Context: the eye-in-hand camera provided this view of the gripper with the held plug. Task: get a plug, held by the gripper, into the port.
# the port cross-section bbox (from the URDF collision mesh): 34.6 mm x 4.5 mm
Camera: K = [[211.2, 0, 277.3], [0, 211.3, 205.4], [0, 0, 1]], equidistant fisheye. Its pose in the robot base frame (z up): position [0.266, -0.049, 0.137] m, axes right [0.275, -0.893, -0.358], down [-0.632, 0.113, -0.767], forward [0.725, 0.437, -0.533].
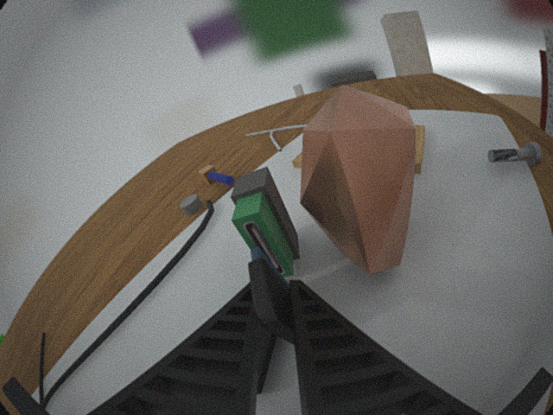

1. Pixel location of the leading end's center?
[272, 269]
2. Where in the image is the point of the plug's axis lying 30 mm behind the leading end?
[287, 331]
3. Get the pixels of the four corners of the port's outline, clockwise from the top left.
[243, 225], [254, 222], [284, 272], [275, 274]
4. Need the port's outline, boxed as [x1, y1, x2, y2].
[243, 222, 284, 274]
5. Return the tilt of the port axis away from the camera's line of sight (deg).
48 deg
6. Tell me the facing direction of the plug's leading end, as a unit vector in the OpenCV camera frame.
[-0.19, -0.55, 0.81]
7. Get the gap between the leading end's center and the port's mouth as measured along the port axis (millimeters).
5.7 mm
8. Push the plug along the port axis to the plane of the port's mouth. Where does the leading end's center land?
[272, 260]
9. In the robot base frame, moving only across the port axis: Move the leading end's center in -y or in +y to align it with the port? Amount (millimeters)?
+y, 0.5 mm
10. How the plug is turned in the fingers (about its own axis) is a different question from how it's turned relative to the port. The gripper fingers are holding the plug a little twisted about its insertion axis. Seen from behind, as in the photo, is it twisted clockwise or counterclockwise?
Counterclockwise
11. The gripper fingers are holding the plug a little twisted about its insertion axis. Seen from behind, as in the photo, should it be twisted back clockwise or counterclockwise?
Clockwise
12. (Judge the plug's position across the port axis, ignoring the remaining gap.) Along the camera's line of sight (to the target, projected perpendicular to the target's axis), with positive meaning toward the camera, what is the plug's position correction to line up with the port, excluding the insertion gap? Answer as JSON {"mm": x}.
{"mm": 5.6}
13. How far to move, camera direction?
5.6 mm toward the camera.
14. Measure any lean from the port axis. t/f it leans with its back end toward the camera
true
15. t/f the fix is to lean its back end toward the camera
false
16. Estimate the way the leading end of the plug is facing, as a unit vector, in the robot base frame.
[0.88, 0.47, 0.06]
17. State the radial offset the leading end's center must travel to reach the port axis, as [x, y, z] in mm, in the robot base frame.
[-0.1, 0.5, 6.4]
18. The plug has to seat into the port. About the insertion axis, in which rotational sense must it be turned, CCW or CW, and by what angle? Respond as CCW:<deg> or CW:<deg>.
CW:3
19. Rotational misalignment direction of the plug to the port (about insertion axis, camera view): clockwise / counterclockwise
counterclockwise
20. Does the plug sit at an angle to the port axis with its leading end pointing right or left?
Left
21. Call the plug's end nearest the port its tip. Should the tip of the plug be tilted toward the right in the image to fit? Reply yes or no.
yes
